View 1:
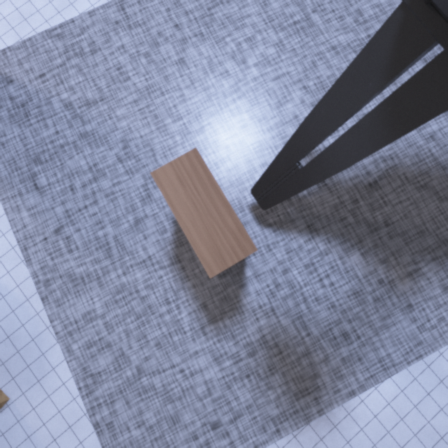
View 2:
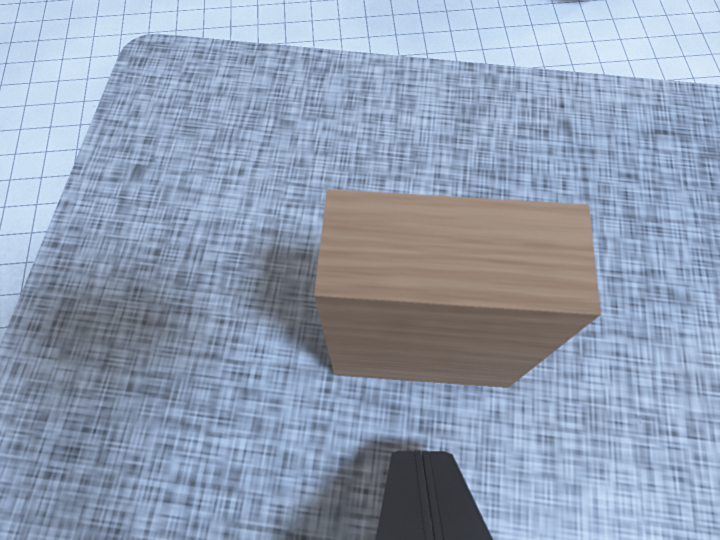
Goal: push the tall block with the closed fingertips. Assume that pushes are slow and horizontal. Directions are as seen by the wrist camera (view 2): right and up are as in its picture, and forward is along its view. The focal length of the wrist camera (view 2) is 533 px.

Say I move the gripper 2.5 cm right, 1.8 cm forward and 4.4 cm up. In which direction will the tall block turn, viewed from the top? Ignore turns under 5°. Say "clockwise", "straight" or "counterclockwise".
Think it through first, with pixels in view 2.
The push goes from (421, 456) to (491, 305).
In view 2, it goes mostly up.
The center of mass is at (434, 308). Projected to the push's height, it's at (426, 331).
The push's line passes right of the center of mass.
Pushing up, right of the center of mass, turns it counterclockwise.
Answer: counterclockwise

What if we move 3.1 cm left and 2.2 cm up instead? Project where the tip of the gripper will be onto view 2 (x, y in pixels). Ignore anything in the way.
(317, 381)

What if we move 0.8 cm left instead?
(395, 456)
